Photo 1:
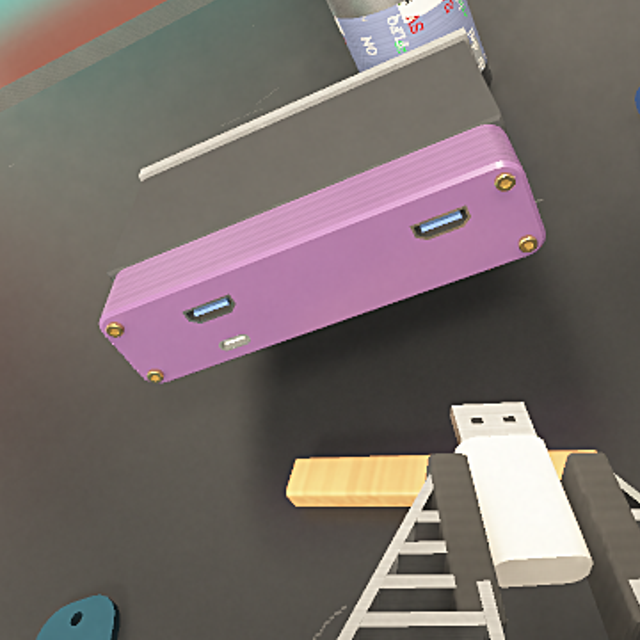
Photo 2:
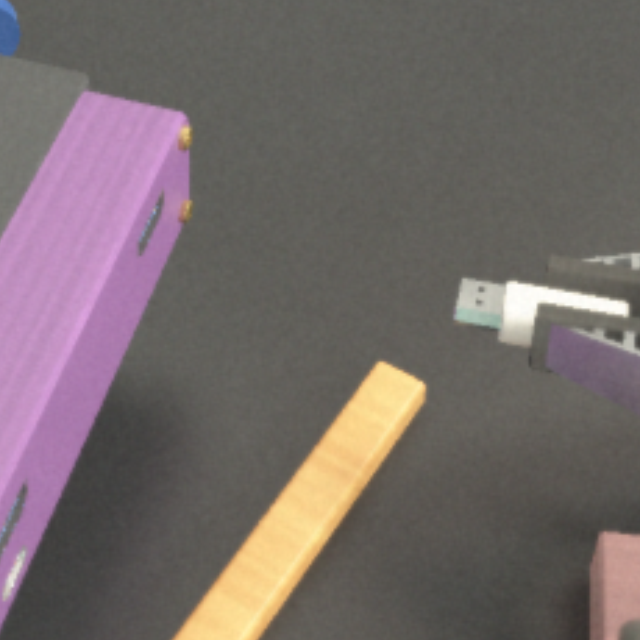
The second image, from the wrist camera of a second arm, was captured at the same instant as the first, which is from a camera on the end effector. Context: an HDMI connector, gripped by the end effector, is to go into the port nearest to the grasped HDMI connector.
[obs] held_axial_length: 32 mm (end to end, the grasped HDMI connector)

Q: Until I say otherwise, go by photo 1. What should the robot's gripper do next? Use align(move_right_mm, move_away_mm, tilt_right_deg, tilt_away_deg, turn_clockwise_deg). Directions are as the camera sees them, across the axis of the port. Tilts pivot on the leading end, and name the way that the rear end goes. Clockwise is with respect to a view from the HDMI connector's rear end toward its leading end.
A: align(0.8, -0.7, -4, 1, -26)
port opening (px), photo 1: x=441, y=224
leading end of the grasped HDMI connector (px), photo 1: x=485, y=410
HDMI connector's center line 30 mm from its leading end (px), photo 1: x=535, y=556
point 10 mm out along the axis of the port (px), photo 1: x=447, y=247
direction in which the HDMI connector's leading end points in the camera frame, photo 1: [-0.07, -0.55, 0.84]
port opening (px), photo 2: x=151, y=225
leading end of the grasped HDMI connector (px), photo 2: x=456, y=302
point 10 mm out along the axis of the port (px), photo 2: x=199, y=236
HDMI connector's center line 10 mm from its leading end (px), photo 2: x=508, y=311
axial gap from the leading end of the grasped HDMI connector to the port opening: 0.062 m
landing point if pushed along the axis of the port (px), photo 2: x=149, y=230
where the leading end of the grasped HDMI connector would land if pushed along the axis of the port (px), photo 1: x=439, y=227
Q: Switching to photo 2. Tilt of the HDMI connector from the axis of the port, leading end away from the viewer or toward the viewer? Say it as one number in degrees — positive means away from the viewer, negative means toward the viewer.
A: -2
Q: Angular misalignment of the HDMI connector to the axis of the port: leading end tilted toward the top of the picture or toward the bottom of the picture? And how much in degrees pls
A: down, 3°
